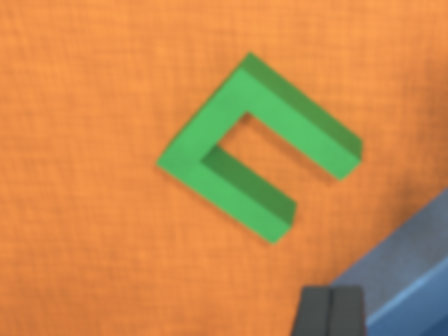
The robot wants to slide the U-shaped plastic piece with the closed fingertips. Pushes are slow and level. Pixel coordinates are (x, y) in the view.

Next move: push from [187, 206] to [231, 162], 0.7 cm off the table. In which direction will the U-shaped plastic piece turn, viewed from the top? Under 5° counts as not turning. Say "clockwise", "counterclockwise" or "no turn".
no turn
